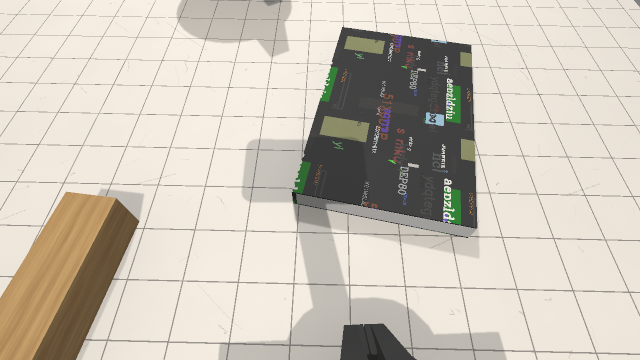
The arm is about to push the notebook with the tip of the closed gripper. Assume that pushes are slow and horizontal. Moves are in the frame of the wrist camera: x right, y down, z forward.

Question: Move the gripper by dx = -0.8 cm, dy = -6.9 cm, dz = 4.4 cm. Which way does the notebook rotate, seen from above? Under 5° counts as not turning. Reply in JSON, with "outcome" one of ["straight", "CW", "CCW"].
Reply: {"outcome": "CW"}
